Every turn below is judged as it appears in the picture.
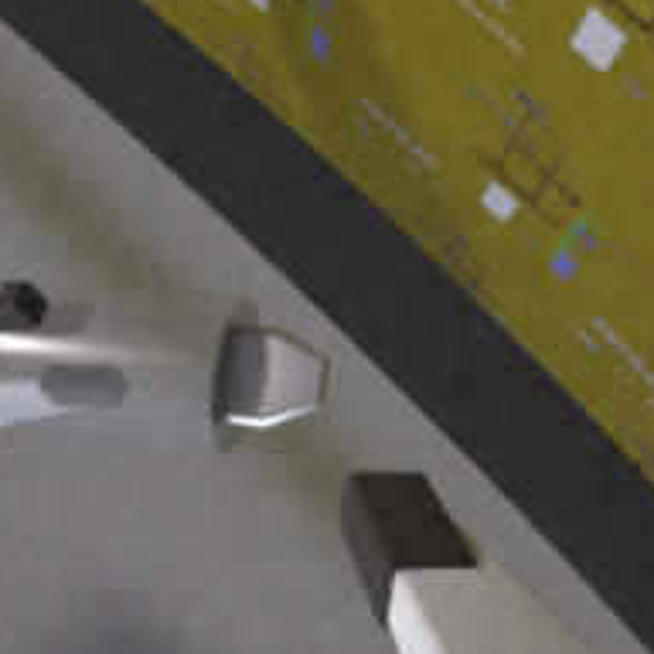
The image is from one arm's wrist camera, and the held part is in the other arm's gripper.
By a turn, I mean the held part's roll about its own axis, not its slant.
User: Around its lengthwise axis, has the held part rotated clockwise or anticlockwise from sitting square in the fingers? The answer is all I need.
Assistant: Anticlockwise
